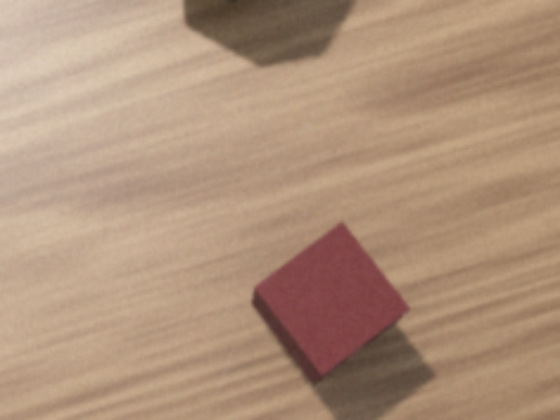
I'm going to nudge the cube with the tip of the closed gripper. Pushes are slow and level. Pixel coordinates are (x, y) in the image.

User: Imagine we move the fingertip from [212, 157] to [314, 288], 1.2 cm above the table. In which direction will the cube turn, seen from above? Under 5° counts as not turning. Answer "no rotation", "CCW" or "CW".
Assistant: no rotation
